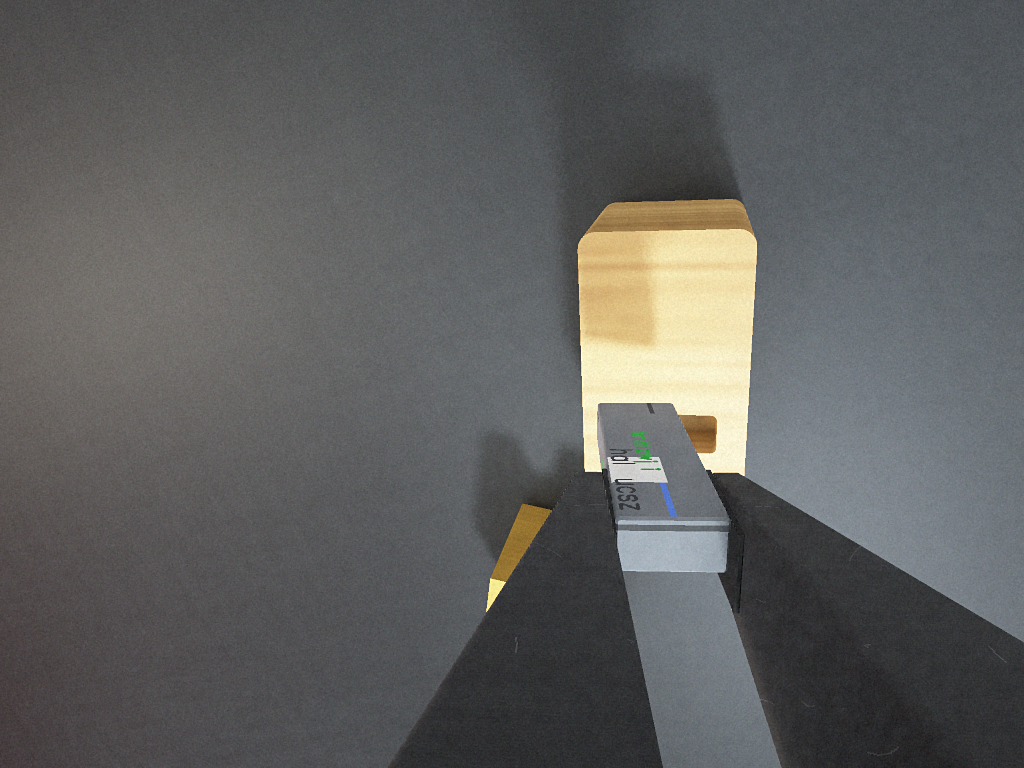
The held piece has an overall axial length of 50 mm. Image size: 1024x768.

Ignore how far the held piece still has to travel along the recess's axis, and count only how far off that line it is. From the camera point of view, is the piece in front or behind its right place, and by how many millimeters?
In front, 9.8 mm
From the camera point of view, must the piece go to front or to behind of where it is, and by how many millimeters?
To behind, 9.8 mm
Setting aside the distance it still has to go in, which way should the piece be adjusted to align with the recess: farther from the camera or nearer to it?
Farther
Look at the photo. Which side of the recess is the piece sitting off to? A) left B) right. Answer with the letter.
A
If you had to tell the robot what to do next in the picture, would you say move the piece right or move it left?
I'd say move it right.
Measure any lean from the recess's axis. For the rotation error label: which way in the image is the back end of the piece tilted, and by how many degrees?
Right, 9°
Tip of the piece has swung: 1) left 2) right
1
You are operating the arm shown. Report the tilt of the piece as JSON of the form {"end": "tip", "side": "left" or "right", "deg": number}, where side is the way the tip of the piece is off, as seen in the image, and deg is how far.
{"end": "tip", "side": "left", "deg": 9}
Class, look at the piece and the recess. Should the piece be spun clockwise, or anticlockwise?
anticlockwise
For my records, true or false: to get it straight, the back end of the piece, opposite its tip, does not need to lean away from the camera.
False
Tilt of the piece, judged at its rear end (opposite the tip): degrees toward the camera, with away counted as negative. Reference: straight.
7°
